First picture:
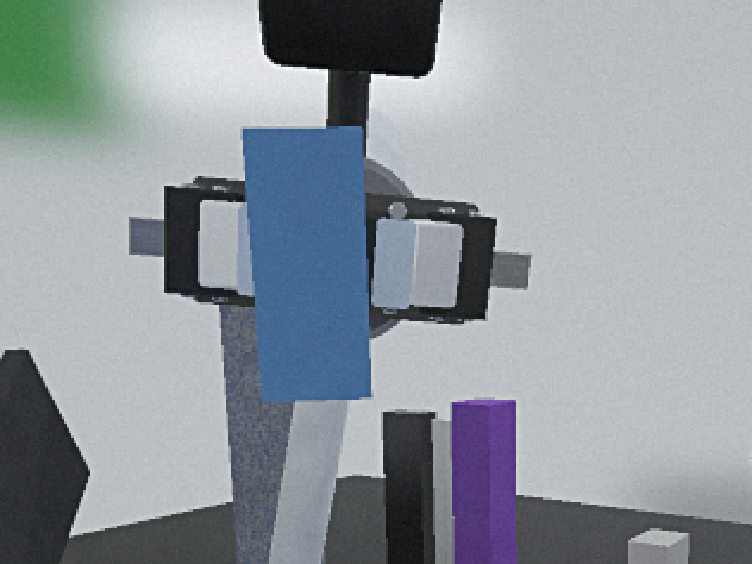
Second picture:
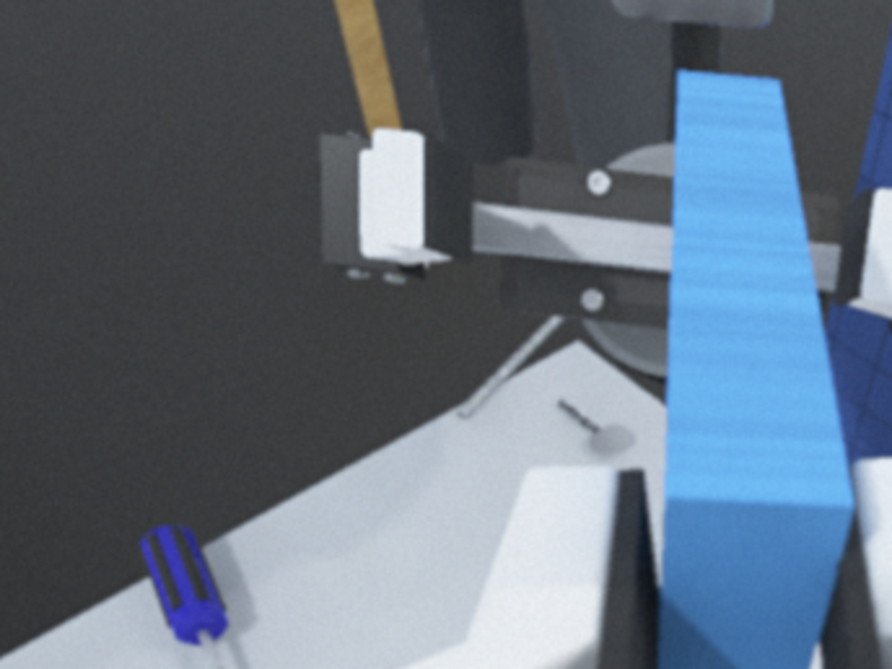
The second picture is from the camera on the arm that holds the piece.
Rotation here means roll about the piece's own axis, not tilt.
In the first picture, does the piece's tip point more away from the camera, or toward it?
Toward

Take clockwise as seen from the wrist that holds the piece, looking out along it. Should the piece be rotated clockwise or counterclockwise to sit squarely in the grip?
Counterclockwise

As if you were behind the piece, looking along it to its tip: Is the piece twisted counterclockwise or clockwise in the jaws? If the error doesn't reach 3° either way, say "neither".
Clockwise

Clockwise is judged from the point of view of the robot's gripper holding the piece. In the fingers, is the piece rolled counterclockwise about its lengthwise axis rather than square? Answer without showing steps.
No
